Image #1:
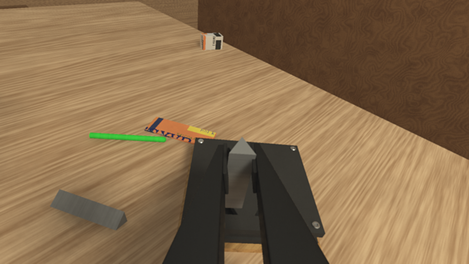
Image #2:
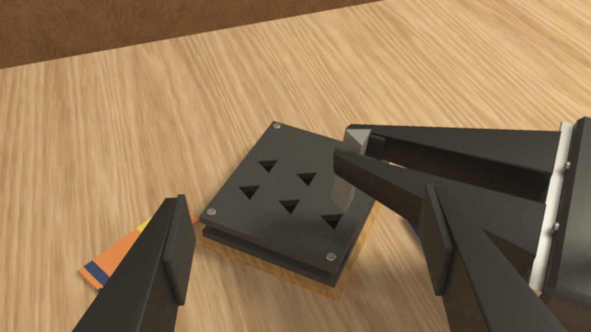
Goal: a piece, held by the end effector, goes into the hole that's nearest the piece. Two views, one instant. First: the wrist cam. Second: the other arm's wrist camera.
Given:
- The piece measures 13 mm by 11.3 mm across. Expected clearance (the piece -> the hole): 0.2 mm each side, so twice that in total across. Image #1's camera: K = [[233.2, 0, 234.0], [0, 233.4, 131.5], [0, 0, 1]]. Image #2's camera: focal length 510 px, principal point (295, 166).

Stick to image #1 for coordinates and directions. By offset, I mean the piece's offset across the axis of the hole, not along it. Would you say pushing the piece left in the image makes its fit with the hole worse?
No
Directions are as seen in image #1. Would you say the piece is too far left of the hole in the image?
No
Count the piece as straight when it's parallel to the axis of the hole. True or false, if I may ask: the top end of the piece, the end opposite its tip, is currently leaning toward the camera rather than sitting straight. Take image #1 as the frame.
True
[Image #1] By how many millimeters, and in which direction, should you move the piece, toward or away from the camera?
5.2 mm away from the camera
